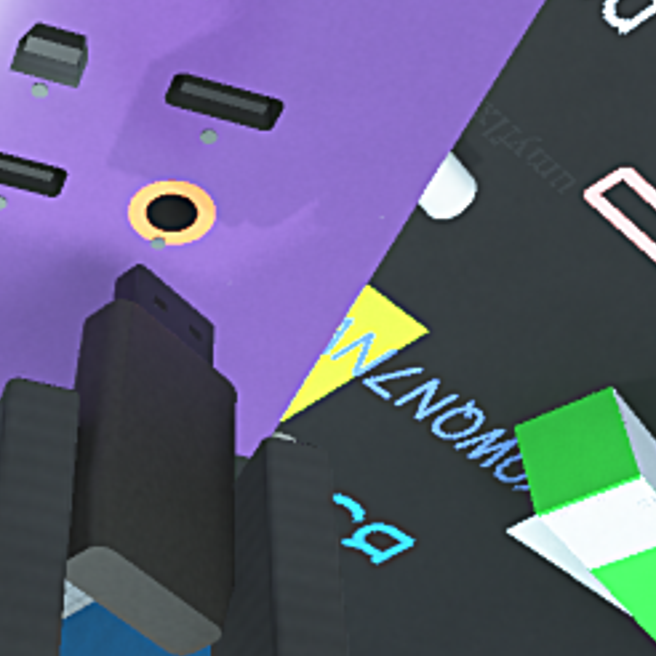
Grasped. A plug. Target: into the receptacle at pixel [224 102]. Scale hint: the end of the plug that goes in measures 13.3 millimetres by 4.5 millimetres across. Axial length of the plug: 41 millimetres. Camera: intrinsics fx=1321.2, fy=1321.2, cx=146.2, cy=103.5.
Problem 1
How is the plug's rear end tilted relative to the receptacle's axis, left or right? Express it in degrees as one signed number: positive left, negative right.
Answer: +2.6
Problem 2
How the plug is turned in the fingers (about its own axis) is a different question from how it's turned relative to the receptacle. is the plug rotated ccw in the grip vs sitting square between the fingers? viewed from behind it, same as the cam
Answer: no
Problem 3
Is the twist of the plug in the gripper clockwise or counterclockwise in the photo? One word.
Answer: clockwise
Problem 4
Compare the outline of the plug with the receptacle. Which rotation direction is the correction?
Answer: Counterclockwise
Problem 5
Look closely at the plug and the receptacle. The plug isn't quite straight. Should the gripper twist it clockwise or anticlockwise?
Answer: anticlockwise
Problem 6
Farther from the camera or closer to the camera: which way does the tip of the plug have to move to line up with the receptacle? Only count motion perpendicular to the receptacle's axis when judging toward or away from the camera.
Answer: closer
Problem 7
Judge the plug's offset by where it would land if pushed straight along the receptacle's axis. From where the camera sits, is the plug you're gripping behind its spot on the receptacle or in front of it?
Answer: Behind
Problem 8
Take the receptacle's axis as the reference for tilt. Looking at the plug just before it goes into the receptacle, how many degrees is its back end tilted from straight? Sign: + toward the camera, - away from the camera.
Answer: +4.7°
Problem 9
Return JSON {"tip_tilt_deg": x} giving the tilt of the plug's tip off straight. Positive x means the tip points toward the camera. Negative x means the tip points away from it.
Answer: {"tip_tilt_deg": -4.7}
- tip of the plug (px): [165, 303]
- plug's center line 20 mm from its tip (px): [155, 431]
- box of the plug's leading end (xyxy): [112, 260, 217, 344]
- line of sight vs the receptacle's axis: 38.0°
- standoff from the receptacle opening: 15.6 mm
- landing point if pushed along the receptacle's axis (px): [166, 213]
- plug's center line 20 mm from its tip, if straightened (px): [164, 441]
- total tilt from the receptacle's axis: 5.4°
